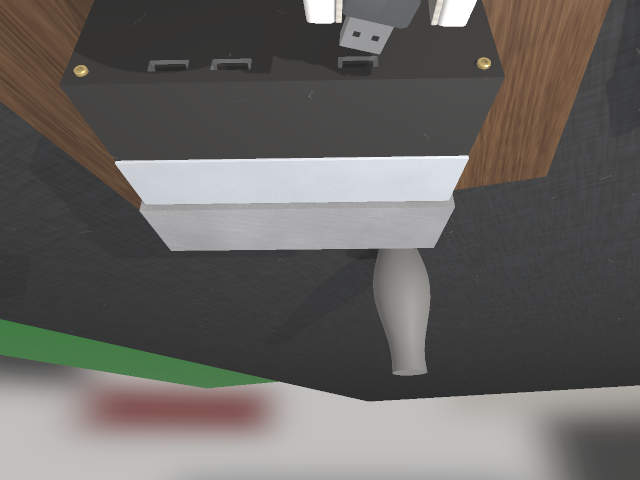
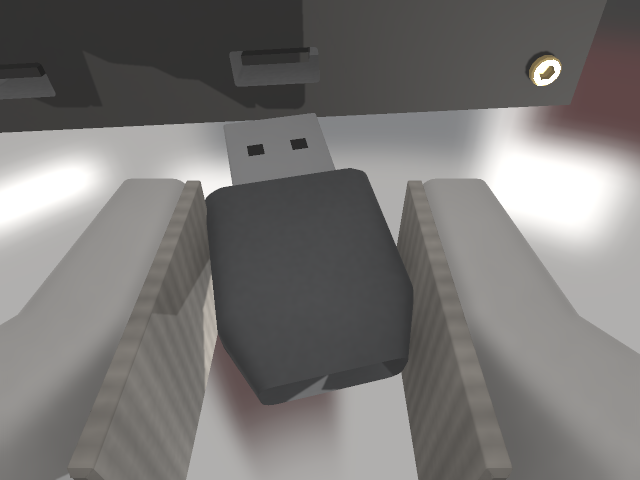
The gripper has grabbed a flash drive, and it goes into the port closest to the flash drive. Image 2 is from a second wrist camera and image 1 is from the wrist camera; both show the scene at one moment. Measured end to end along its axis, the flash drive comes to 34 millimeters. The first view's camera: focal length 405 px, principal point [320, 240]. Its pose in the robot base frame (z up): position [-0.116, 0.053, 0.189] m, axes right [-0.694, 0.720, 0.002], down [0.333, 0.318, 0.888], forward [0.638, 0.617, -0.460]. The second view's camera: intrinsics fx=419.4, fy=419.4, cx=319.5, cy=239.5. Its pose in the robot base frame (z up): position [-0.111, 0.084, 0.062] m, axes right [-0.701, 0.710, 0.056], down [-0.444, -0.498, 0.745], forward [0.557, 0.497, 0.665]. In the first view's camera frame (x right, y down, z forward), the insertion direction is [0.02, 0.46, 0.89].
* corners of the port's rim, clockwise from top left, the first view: [337, 56], [377, 56], [378, 67], [338, 67]

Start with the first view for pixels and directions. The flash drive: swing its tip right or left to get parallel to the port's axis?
right

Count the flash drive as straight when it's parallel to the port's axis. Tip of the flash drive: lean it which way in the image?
Right
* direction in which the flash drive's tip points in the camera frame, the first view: [-0.21, 0.23, 0.95]
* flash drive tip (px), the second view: [271, 131]

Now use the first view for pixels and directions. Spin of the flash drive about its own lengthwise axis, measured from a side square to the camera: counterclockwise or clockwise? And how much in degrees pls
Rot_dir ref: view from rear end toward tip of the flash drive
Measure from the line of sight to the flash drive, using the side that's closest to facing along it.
counterclockwise, 17°
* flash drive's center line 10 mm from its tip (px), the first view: [371, 17]
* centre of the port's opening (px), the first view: [358, 61]
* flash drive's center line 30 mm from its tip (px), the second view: [324, 341]

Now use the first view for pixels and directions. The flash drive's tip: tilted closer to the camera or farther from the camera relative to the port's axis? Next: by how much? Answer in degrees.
farther, 12°

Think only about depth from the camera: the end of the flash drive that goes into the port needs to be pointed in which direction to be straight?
Toward the camera
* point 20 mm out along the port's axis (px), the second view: [258, 134]
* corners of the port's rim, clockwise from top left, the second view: [228, 51], [317, 46], [319, 82], [235, 86]

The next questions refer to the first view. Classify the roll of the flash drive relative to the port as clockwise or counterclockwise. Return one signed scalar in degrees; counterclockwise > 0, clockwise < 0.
-3

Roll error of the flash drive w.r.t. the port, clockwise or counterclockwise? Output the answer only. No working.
clockwise
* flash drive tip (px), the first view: [360, 44]
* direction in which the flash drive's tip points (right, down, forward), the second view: [-0.23, -0.79, 0.56]
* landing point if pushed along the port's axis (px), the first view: [357, 72]
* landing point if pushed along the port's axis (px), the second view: [277, 100]
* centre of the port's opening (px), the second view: [275, 67]

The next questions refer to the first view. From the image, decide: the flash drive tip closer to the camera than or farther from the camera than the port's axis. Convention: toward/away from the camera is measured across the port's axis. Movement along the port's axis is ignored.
closer

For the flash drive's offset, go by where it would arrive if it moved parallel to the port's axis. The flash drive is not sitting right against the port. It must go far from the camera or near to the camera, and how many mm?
Far from the camera, by 5 mm.

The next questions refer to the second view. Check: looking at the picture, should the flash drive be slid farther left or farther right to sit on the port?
Farther left

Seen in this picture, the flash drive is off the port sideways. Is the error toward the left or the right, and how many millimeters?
Toward the right, 1 mm
